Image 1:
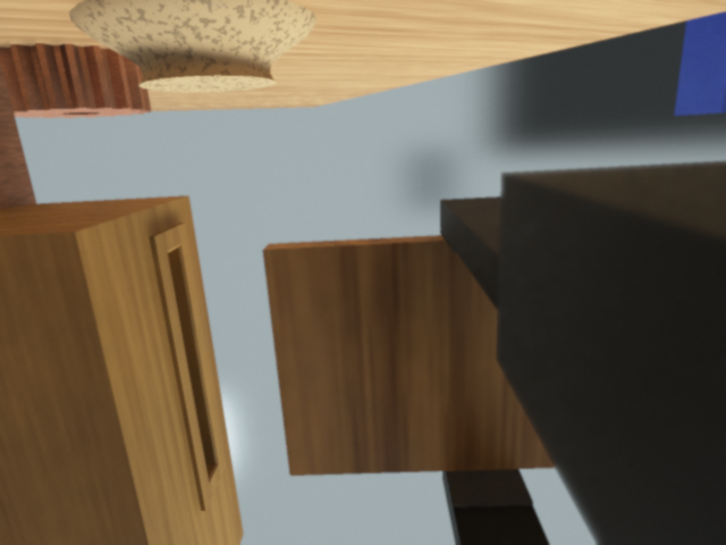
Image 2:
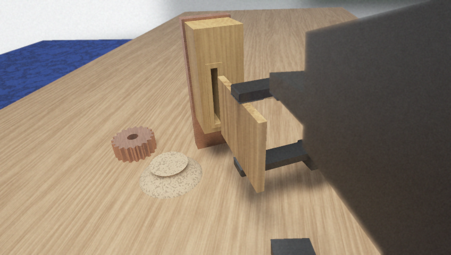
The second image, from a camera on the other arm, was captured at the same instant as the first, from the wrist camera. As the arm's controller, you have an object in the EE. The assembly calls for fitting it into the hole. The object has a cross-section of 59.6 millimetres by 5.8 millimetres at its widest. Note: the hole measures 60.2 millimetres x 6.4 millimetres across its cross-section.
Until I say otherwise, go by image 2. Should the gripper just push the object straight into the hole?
Yes. It's lined up and straight, so guide it straight in.

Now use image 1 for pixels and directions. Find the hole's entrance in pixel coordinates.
(195, 369)

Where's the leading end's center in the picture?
(279, 365)

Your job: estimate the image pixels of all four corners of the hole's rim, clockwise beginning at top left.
(168, 253), (180, 246), (217, 463), (209, 480)

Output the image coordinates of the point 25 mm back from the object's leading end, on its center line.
(381, 361)

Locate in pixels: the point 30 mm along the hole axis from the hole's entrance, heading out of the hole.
(317, 364)

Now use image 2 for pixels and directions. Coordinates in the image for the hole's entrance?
(216, 97)

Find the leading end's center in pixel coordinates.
(222, 106)

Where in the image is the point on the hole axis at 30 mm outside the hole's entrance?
(225, 110)

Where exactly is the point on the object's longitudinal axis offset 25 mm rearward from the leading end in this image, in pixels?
(231, 118)

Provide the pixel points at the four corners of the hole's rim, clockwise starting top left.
(210, 69), (217, 68), (221, 122), (215, 123)

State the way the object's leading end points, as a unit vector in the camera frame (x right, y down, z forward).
[-0.32, -0.49, 0.81]

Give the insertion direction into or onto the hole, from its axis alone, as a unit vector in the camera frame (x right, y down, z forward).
[-0.32, -0.49, 0.82]

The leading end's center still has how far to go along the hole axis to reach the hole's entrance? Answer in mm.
20.7 mm

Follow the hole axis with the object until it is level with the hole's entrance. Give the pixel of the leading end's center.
(216, 97)

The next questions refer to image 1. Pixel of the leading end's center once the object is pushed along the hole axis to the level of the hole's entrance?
(196, 368)

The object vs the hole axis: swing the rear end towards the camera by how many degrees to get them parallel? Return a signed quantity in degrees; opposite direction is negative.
0

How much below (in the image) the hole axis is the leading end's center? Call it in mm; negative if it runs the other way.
-0.1
